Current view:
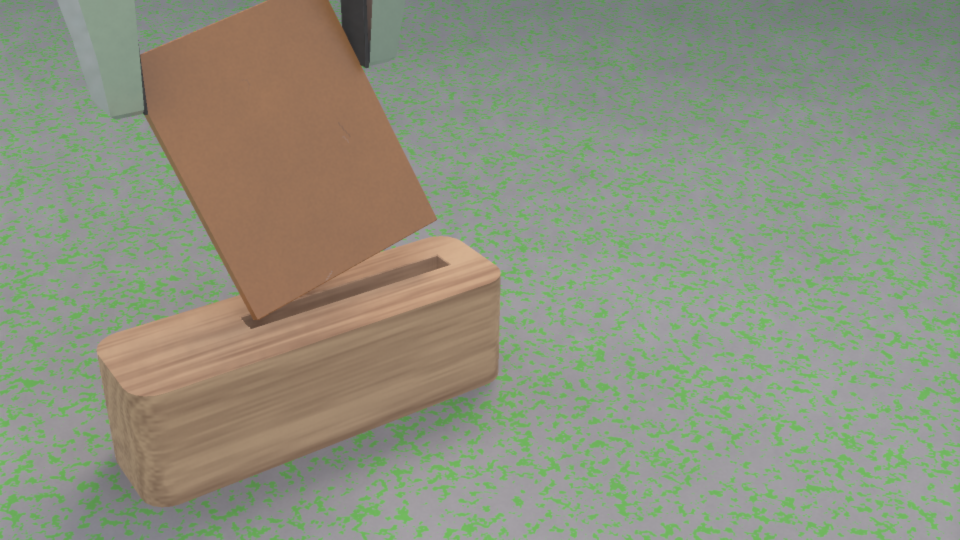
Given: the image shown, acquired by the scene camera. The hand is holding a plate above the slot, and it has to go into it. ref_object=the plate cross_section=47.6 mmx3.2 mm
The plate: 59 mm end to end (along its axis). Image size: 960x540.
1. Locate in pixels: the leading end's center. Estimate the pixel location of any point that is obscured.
(348,268)

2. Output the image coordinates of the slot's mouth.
(349,289)

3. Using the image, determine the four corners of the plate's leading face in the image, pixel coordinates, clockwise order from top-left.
(253,320), (431,221), (437,219), (258,320)

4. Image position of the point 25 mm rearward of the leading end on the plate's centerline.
(296,166)

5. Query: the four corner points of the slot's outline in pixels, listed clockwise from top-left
(240,316), (437,254), (450,264), (251,328)

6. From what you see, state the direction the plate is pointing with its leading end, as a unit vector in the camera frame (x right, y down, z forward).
[0.44, 0.89, 0.16]

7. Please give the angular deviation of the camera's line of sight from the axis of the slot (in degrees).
60

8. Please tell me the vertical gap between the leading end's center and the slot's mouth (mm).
6

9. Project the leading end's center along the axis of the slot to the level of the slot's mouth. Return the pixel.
(349,290)

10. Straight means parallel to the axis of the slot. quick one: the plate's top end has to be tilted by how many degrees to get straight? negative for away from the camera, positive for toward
+22°

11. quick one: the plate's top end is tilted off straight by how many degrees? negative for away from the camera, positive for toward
-22°

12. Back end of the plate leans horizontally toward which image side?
Left

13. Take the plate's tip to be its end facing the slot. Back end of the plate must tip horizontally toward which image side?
Right

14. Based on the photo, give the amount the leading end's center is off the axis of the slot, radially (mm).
0
